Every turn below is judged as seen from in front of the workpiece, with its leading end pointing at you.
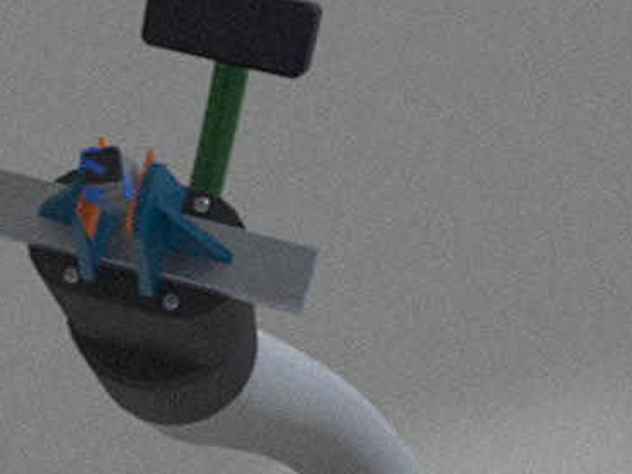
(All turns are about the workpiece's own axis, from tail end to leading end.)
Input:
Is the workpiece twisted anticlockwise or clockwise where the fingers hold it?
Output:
anticlockwise
